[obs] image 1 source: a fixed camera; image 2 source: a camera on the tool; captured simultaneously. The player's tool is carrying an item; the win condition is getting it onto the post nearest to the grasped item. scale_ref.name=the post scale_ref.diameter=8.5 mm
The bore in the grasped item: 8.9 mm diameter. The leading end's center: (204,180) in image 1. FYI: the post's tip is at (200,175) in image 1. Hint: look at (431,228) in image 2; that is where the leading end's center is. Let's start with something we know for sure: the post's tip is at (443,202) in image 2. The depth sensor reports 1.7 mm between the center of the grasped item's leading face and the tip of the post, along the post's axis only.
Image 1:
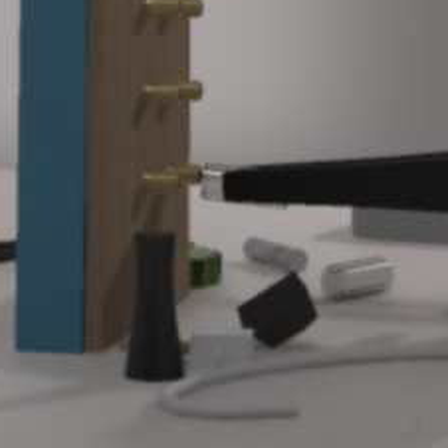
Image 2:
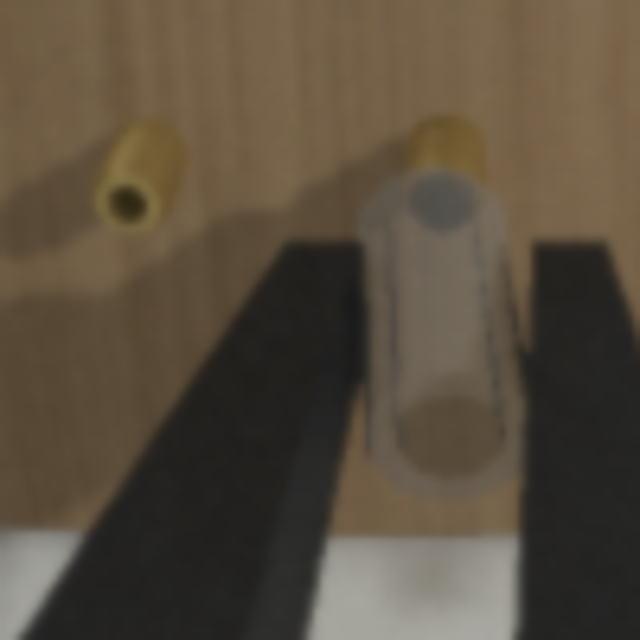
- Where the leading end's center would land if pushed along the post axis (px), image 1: (199,180)
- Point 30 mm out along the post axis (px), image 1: (278,177)
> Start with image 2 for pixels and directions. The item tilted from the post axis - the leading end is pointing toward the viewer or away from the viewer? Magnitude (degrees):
5 degrees toward
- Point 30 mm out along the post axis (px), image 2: (432,362)
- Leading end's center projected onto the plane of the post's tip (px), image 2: (432,220)
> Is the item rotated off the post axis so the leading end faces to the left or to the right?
Left
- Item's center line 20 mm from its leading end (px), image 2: (442,350)
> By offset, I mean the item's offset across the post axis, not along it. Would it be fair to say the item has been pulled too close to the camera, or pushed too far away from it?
pushed
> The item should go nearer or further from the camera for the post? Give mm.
Nearer, 2.1 mm.
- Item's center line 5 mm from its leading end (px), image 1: (217,182)
